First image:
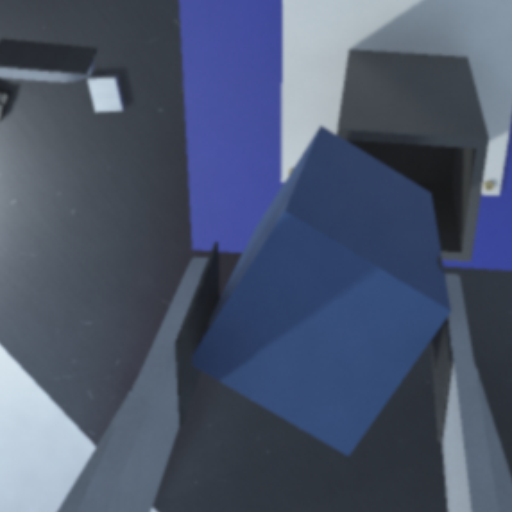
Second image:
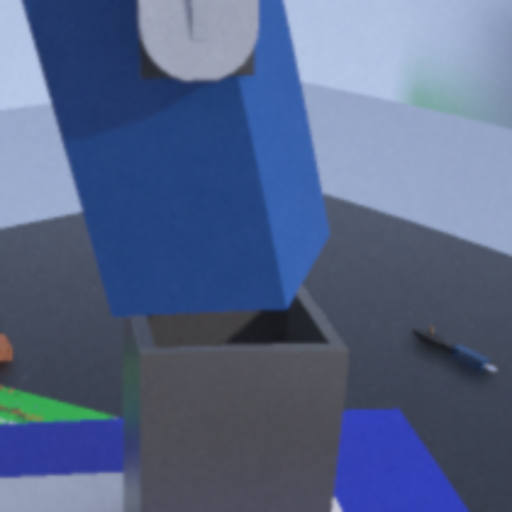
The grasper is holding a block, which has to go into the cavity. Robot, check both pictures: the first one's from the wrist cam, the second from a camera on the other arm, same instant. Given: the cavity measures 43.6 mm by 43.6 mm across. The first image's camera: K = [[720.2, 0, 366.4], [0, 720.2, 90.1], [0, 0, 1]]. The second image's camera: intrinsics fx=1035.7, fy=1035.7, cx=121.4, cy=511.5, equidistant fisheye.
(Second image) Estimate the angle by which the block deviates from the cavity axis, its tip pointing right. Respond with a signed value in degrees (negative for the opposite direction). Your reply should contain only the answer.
14
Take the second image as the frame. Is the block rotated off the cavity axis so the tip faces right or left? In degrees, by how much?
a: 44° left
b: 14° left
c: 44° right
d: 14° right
d
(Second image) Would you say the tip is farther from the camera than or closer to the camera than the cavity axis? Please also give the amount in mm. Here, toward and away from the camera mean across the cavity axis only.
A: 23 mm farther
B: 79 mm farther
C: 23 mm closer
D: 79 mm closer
C
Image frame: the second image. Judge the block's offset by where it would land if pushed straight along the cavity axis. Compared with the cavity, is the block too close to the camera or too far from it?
Too close
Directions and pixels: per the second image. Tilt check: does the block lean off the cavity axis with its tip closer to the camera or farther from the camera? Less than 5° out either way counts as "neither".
neither
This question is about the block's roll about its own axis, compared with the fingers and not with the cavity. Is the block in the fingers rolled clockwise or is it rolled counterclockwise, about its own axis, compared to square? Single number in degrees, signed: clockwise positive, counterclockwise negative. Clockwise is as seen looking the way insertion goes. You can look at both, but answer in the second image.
29
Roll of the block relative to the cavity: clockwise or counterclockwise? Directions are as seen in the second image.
clockwise
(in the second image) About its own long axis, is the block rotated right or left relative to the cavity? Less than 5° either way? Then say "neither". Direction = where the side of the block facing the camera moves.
left
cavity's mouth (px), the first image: x=407, y=198
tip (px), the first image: x=342, y=211
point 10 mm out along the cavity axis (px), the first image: x=407, y=214
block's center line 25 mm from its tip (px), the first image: x=336, y=241
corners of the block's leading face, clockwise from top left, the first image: x=320, y=125, x=430, y=193, x=362, y=294, x=254, y=229
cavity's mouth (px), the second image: x=228, y=313
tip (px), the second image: x=225, y=273
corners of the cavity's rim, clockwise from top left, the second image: x=137, y=287, x=289, y=284, x=329, y=343, x=155, y=347
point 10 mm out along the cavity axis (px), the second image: x=229, y=277
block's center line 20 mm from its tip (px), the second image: x=207, y=195
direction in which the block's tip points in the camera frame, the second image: [0.25, 0.80, 0.54]
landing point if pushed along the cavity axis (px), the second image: x=222, y=345
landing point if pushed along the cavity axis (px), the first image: x=345, y=181
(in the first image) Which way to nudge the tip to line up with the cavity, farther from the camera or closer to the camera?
farther
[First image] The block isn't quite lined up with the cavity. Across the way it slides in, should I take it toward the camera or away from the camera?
away
